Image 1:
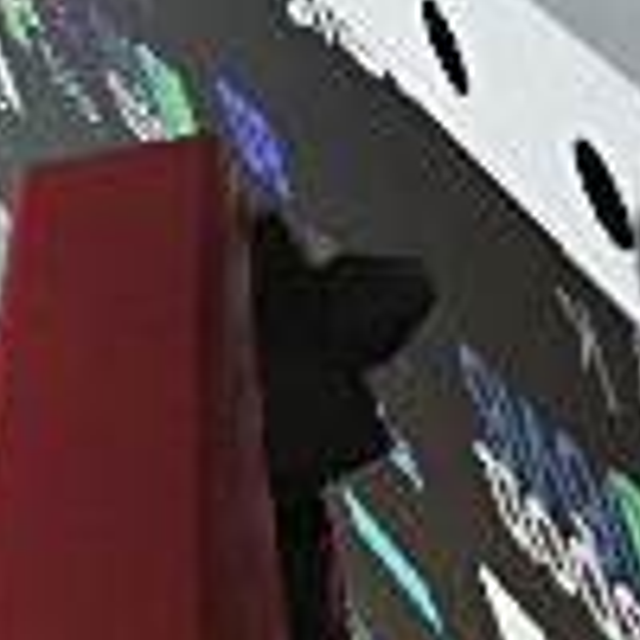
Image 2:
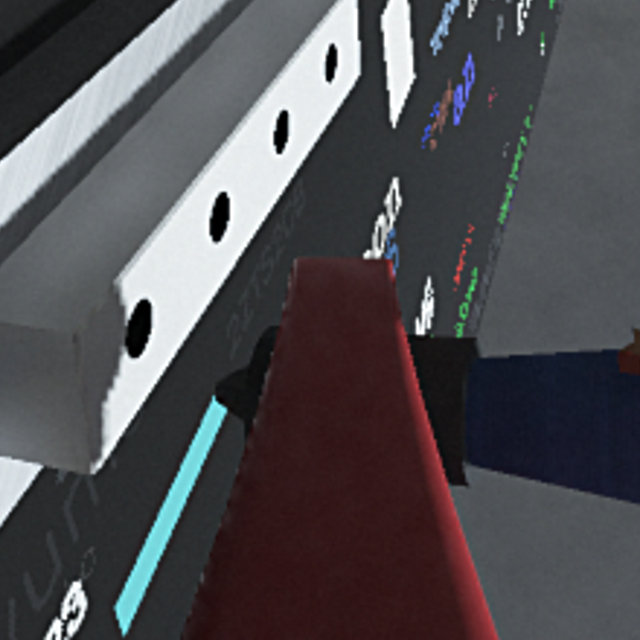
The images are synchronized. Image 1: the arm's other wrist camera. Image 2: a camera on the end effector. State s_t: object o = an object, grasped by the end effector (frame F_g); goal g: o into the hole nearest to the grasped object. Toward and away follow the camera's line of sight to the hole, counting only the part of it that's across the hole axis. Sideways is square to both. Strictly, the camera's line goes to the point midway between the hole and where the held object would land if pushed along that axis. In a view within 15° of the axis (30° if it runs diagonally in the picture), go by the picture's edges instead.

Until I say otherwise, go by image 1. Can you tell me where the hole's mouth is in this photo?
[603, 195]

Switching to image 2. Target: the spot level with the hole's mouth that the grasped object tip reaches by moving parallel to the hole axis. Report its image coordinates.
[122, 372]

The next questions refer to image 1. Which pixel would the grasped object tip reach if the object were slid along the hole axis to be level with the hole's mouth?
[631, 193]

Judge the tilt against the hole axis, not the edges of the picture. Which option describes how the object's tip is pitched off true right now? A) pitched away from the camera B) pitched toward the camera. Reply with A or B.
B

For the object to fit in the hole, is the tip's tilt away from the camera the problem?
No

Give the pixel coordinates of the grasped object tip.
[427, 277]

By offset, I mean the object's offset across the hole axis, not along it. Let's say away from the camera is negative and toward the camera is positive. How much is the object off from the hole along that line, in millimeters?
+5.2 mm

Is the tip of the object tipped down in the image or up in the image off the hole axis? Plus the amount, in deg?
4.0° up

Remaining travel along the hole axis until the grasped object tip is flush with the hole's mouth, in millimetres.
11.6 mm

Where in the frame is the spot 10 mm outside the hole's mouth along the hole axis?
[433, 264]

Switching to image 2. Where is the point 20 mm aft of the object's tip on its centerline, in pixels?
[398, 405]

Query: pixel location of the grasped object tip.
[219, 390]

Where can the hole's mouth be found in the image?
[139, 328]

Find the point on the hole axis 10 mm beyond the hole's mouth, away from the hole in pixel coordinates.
[221, 342]
